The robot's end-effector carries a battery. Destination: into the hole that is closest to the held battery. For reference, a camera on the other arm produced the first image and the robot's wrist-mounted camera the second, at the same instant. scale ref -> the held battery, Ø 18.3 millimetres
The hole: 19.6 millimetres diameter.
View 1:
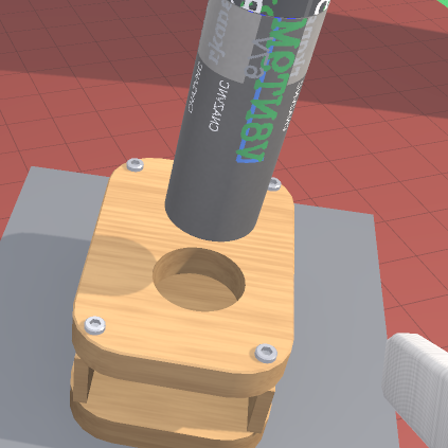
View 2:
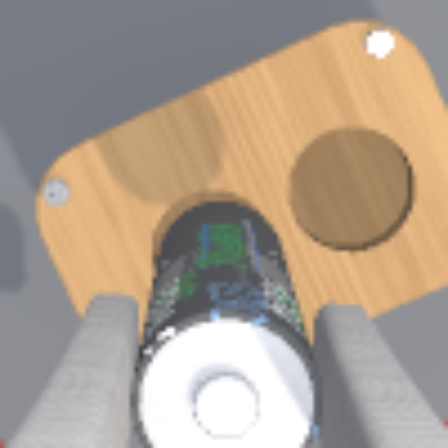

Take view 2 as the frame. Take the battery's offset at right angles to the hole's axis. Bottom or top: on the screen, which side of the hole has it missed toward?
top

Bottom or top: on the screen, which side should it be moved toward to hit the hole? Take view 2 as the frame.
bottom

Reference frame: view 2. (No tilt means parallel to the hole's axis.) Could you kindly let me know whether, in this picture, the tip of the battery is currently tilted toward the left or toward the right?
The tip is tilted toward the left.

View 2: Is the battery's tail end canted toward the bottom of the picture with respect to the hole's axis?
yes

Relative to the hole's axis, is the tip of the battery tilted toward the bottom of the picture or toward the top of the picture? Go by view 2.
up

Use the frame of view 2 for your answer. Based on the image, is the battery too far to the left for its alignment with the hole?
No
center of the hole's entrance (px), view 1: [198, 278]
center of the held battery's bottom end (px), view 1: [210, 212]
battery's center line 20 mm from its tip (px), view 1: [233, 125]
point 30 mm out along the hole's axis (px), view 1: [221, 159]
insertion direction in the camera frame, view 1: [-0.04, 0.70, 0.71]
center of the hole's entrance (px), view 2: [213, 251]
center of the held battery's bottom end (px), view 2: [220, 262]
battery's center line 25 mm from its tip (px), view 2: [222, 303]
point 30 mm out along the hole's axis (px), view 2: [208, 283]
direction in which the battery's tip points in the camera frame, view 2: [0.06, -0.21, 0.98]
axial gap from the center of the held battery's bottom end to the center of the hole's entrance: 16.4 mm
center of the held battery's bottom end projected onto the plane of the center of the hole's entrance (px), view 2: [222, 246]
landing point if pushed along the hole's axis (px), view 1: [198, 272]
